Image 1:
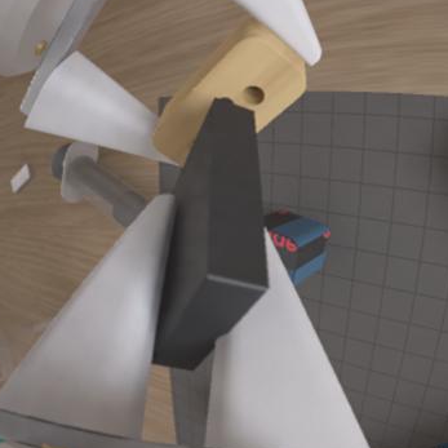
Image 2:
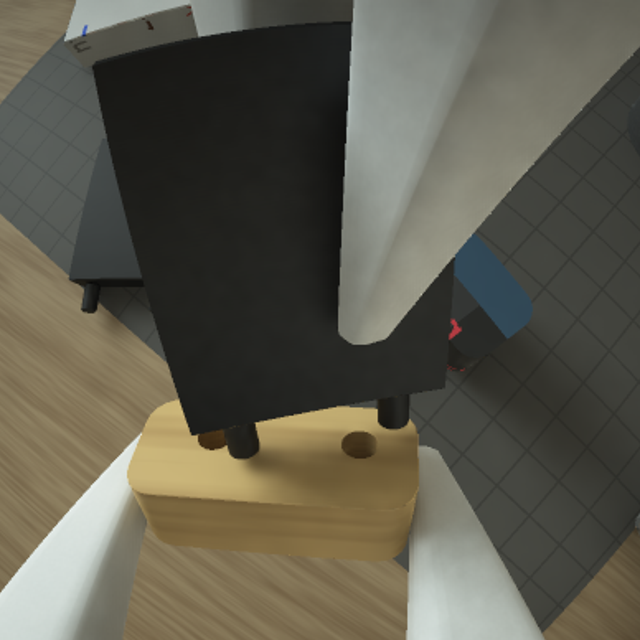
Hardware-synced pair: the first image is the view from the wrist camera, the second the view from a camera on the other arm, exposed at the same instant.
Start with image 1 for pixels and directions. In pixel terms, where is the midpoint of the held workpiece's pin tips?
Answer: (208, 138)

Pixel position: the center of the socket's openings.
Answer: (223, 123)

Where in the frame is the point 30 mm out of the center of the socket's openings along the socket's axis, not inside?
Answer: (208, 197)

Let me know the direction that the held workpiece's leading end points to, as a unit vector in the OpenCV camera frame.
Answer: [-0.04, -0.76, 0.65]

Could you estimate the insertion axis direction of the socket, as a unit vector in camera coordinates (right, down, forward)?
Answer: [0.07, -0.76, 0.64]

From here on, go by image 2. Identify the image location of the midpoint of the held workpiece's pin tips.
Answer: (319, 435)

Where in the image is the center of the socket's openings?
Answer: (286, 440)

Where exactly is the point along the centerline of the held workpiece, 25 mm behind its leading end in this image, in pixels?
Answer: (304, 300)

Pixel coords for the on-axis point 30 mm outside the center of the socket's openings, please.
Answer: (272, 286)

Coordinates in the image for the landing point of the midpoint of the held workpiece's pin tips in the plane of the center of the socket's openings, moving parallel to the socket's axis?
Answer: (320, 445)

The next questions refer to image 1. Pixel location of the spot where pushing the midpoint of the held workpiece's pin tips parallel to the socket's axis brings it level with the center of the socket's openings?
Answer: (209, 133)

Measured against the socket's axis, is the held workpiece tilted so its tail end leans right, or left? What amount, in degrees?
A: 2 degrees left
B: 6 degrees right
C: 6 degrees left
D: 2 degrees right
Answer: B

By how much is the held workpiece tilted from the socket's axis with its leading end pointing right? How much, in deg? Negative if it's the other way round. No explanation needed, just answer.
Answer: -6

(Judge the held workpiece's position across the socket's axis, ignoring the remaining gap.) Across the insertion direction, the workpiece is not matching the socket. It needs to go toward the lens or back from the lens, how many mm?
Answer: Toward the lens, 4.9 mm.

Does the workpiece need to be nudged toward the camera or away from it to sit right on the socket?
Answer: Toward it

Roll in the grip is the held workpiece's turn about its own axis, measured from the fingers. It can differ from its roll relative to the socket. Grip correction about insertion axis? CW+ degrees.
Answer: -24°

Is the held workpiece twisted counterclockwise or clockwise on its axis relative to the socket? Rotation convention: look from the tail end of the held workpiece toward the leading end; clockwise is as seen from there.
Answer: Counterclockwise

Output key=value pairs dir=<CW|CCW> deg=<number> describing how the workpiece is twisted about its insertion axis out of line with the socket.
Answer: dir=CCW deg=17

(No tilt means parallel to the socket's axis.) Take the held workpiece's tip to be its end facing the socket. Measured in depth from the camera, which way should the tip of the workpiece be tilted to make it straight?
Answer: Toward the camera

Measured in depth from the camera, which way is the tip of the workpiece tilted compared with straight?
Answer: Away from the camera

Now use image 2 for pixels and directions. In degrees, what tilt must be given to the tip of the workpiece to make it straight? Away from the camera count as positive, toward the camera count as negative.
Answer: +5°

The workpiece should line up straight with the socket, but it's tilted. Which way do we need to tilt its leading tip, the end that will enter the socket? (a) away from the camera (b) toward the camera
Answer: a

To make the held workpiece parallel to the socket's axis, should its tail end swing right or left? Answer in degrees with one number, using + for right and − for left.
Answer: 4

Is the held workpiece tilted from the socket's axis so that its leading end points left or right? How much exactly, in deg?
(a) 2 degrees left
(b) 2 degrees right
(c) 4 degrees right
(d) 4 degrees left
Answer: c

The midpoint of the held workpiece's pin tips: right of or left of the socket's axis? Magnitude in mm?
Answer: 5.7 mm right
